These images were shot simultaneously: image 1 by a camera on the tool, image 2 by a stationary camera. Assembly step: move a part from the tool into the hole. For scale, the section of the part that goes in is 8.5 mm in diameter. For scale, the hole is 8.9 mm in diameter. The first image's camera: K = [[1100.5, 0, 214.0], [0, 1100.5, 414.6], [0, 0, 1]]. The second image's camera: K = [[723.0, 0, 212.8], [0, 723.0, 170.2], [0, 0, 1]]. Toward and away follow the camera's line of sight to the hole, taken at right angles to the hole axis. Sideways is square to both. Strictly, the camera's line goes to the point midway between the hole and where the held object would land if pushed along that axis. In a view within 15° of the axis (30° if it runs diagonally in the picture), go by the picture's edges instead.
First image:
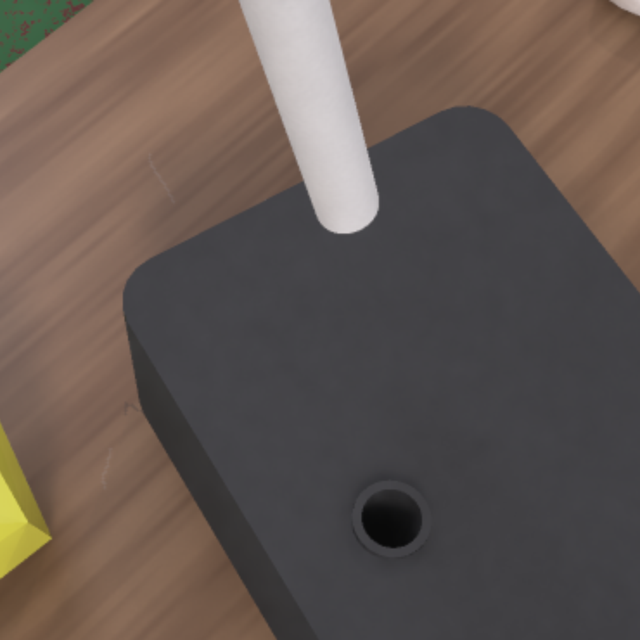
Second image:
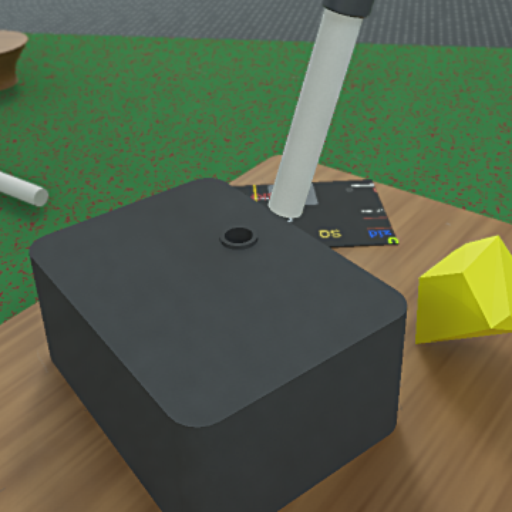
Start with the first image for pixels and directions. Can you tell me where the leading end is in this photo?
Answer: (347, 205)
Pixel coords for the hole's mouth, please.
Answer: (391, 518)
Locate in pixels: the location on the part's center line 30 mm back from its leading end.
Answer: (304, 64)
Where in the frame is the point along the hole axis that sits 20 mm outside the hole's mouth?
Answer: (415, 479)
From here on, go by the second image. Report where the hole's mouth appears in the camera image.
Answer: (238, 235)
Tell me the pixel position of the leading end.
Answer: (285, 208)
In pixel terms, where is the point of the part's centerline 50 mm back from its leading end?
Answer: (344, 12)
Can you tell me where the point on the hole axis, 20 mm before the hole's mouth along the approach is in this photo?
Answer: (236, 178)
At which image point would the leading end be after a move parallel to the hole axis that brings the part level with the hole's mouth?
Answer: (285, 303)
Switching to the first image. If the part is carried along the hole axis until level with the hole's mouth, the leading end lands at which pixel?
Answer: (325, 302)
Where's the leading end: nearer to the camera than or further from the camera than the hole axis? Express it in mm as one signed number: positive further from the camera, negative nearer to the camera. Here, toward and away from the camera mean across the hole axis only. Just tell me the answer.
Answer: 29.9
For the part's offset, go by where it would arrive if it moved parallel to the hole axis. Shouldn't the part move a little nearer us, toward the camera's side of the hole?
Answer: Yes
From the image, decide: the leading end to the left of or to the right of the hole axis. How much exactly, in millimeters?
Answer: left, 20.2 mm
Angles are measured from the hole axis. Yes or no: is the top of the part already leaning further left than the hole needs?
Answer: yes
